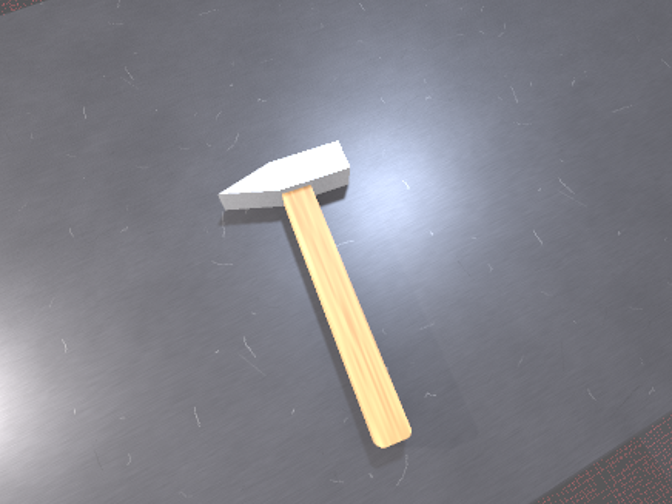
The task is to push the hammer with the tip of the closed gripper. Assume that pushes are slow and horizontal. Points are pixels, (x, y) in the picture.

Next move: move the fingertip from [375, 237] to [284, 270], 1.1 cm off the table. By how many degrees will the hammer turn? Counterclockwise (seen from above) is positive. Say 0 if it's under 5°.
-32
